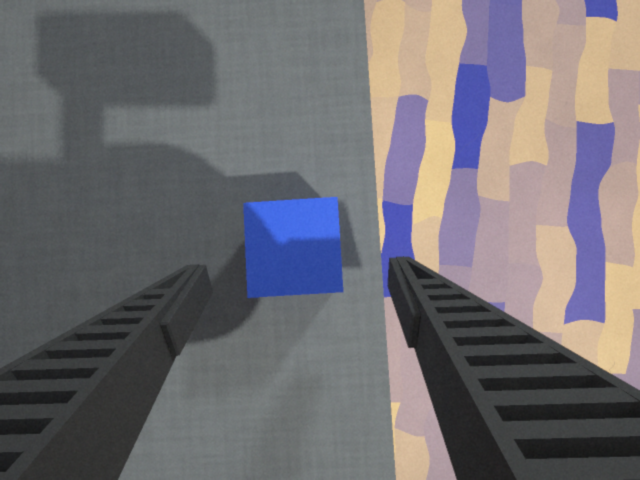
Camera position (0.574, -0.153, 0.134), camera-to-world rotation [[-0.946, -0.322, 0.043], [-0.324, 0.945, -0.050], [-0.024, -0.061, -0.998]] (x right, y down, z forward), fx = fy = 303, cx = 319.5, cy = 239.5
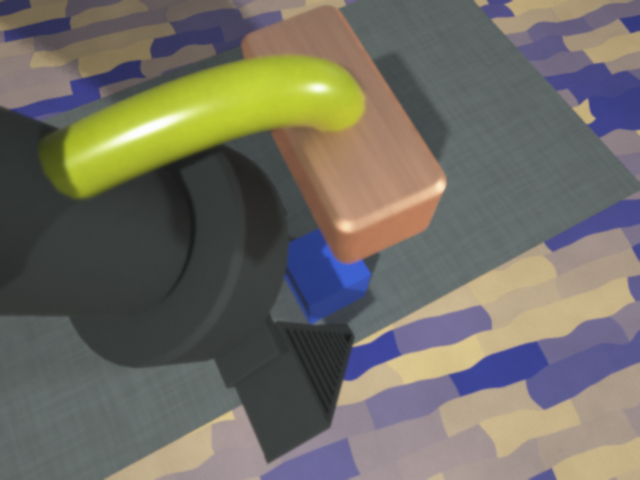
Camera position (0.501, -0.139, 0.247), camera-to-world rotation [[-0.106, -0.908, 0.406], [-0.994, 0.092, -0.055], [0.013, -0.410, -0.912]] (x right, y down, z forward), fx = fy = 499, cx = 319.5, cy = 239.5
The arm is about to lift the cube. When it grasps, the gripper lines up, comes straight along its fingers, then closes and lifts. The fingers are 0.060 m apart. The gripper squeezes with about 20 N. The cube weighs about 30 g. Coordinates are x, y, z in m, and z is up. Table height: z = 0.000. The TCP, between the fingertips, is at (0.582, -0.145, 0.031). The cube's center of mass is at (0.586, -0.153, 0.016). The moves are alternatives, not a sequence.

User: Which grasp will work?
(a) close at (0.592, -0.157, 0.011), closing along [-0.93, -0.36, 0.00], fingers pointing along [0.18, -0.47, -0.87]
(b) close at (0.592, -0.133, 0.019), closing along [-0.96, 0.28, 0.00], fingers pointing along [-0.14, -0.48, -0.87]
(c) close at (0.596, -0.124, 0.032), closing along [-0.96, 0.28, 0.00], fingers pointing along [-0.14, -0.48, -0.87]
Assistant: (a)

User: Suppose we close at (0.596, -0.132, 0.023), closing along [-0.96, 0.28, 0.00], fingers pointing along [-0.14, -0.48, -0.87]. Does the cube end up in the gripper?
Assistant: No.

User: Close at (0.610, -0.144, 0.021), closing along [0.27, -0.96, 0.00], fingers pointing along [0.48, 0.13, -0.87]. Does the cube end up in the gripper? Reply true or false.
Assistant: true

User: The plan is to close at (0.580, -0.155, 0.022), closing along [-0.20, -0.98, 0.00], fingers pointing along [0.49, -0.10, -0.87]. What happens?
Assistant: It's held firmly, and lifts cleanly.

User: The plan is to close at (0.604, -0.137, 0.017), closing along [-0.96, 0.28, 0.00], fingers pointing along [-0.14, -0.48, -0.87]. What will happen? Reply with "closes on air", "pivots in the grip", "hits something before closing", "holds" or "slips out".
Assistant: slips out

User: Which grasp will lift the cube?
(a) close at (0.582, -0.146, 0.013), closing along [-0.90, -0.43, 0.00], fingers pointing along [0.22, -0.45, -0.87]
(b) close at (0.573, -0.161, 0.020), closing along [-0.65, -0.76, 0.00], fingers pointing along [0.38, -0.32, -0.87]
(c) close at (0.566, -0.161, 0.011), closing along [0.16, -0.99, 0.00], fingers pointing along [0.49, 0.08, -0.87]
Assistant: (a)

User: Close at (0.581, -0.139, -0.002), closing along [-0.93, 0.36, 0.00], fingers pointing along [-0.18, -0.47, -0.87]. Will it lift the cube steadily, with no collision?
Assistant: No
